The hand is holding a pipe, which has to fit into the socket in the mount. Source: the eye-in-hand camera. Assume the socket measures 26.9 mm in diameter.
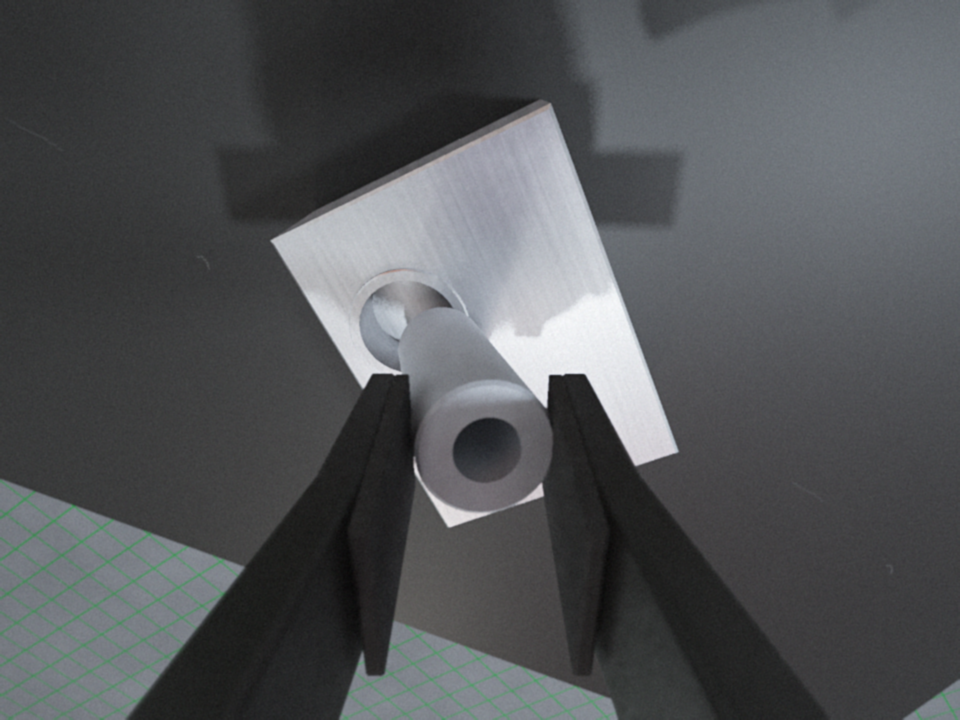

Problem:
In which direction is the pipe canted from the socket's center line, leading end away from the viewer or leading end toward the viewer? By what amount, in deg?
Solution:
away, 14°
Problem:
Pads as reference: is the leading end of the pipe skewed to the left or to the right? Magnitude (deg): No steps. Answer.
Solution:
left, 10°
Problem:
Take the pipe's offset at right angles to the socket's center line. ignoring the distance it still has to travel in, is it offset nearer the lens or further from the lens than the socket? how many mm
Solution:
further from the lens, 2 mm
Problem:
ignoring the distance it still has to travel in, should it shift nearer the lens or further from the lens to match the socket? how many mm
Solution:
nearer the lens, 2 mm
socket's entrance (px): x=409, y=328
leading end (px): x=441, y=349
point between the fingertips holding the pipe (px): x=478, y=431
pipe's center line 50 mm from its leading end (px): x=472, y=416
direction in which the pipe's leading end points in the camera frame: [-0.17, -0.27, 0.95]
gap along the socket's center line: 3 mm
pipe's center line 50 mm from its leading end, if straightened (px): x=415, y=463
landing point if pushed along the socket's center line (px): x=442, y=344
